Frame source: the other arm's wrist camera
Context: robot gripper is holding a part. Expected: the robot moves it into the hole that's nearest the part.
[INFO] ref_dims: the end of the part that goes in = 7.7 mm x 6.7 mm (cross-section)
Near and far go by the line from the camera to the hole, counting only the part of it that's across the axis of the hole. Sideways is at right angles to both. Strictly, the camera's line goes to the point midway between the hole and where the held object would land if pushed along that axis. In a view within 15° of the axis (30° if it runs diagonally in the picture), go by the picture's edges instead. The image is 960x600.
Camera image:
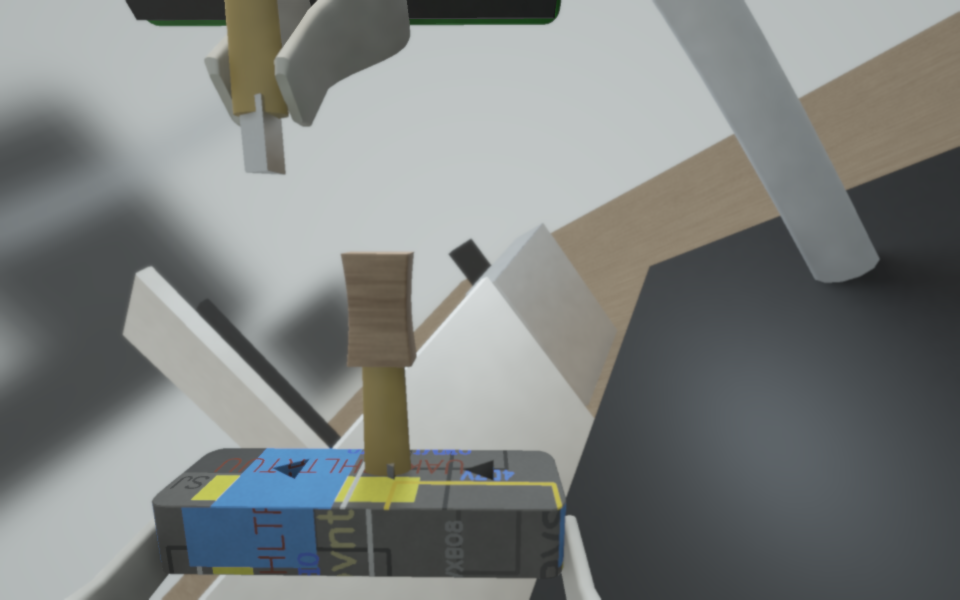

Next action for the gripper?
It's lined up and straight, so guide it straight in.
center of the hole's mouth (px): x=292, y=468
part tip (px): x=266, y=172
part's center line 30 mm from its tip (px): x=252, y=10
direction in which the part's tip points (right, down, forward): [0.00, 0.98, 0.18]
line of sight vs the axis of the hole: 60 degrees
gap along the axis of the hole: 67 mm
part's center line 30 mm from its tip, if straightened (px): x=252, y=10
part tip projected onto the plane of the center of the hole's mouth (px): x=292, y=468
